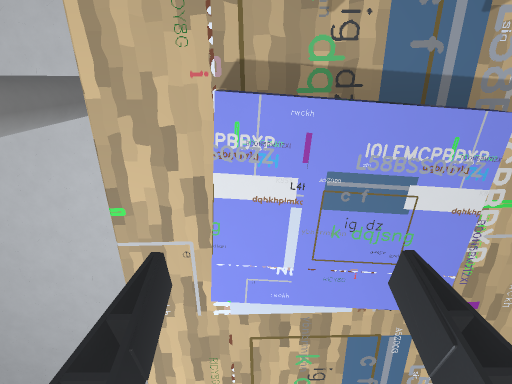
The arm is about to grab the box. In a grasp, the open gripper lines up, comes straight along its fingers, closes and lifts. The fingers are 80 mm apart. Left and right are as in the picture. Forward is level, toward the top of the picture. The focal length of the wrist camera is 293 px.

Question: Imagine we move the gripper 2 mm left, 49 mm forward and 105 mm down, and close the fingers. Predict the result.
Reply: The fingers miss it, and close on air.

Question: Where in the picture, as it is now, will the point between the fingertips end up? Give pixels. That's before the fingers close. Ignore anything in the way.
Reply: (264, 100)

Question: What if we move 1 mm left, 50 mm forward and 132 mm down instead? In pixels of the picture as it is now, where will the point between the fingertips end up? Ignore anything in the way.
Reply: (265, 95)

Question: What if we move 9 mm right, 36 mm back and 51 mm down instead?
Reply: (287, 265)
